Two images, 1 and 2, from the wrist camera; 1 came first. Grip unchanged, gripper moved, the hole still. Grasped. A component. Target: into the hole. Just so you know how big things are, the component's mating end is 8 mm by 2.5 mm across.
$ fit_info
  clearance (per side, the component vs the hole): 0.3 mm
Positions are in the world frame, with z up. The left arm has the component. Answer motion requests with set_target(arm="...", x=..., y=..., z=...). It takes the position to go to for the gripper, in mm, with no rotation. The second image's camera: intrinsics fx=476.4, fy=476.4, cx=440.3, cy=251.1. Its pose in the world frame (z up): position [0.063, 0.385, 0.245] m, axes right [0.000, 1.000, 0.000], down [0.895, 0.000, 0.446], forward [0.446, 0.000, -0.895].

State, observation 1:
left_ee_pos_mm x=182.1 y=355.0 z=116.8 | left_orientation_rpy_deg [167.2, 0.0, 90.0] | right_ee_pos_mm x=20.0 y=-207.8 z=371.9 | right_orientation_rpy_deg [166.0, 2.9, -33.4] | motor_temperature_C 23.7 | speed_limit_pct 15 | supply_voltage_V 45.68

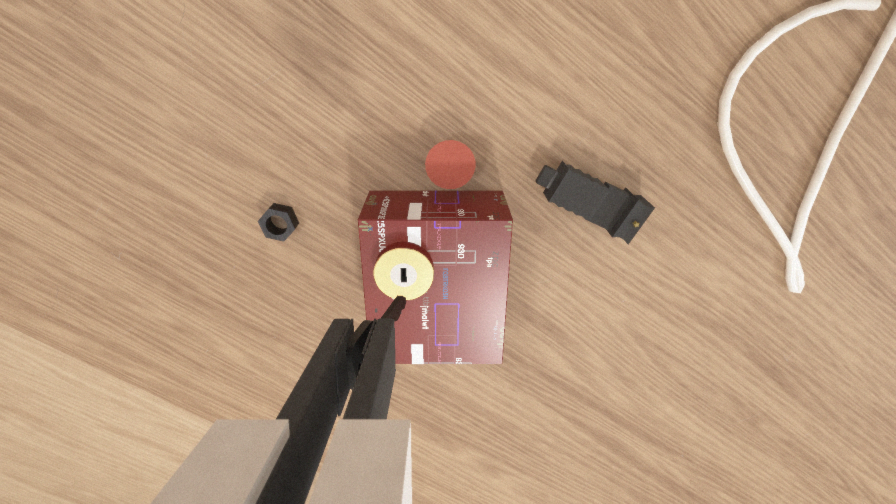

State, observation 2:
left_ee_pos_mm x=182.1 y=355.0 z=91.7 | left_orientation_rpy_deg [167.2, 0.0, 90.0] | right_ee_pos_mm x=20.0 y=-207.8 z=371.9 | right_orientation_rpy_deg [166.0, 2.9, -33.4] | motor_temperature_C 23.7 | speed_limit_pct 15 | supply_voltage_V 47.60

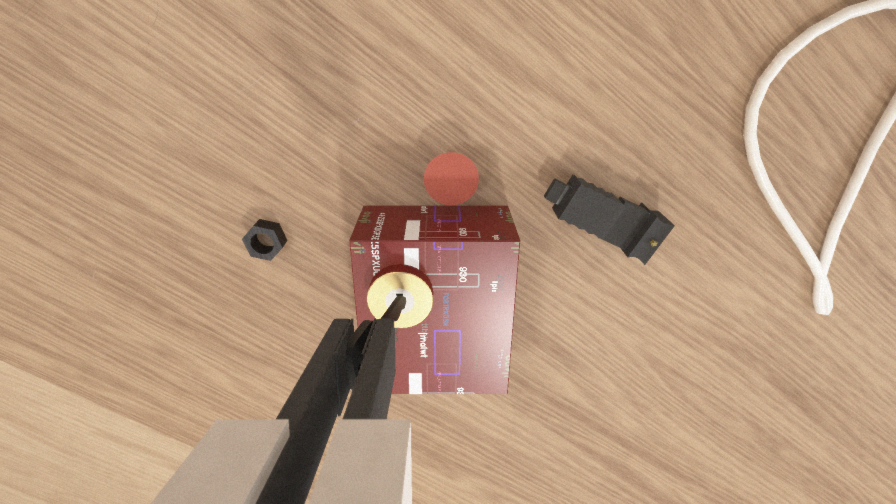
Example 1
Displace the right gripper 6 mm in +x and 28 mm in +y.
set_target(arm="right", x=26.0, y=-179.8, z=371.9)

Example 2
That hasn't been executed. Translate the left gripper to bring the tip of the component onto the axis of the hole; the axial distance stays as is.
set_target(arm="left", x=185.5, y=352.9, z=91.7)

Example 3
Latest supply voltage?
47.60 V
